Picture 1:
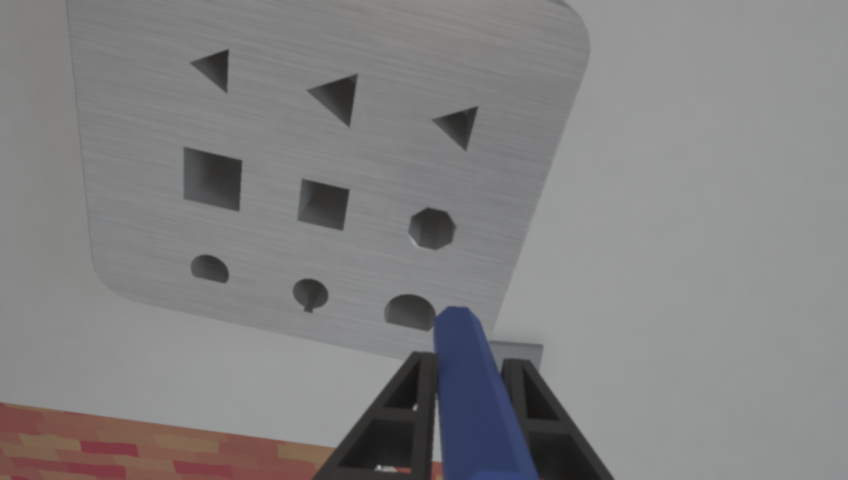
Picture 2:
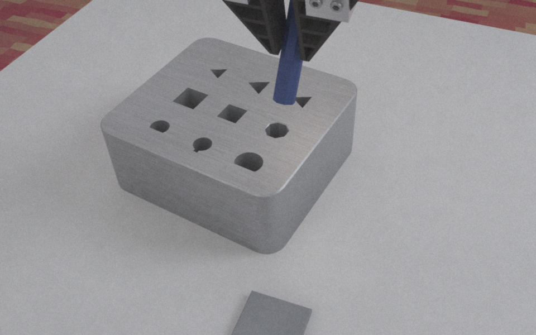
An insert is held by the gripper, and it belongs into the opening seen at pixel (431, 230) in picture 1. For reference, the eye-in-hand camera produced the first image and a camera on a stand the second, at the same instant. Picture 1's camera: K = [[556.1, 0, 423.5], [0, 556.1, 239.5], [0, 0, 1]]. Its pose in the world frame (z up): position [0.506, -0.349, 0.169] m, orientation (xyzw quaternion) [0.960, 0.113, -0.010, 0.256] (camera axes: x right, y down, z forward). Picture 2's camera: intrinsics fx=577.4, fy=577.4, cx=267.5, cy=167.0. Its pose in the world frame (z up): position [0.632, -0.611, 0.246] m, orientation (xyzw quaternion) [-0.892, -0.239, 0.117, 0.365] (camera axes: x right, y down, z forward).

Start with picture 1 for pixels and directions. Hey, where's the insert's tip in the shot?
(456,328)

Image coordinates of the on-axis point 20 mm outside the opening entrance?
(426,272)

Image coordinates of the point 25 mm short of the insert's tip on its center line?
(465,372)

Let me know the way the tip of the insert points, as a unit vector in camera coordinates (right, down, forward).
[-0.01, -0.14, 0.99]

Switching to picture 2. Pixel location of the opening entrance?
(276,129)

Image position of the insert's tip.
(283,101)

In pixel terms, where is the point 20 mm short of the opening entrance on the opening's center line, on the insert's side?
(275,99)

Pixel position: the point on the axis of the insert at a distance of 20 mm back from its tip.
(291,60)

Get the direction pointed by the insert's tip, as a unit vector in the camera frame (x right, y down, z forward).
[-0.16, 0.89, 0.44]

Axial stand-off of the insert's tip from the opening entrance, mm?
28 mm

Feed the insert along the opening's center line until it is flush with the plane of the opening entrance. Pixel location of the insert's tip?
(284,143)

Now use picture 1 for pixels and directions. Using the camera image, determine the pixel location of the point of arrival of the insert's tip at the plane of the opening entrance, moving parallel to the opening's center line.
(459,261)

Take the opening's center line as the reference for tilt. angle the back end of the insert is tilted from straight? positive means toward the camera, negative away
+21.5°

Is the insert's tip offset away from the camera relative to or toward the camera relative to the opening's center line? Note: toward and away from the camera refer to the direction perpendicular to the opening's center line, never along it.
Away

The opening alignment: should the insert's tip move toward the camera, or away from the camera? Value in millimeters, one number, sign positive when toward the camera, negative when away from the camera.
9

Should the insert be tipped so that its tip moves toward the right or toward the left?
Its tip should move toward the right.

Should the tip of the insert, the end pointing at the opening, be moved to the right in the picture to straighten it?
Yes

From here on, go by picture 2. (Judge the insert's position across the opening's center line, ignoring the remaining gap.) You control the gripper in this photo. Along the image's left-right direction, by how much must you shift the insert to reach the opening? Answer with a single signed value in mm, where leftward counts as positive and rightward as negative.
+4 mm

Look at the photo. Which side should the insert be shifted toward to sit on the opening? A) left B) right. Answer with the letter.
A

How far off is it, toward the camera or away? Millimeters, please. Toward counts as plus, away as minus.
+11 mm

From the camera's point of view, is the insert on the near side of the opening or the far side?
The near side.
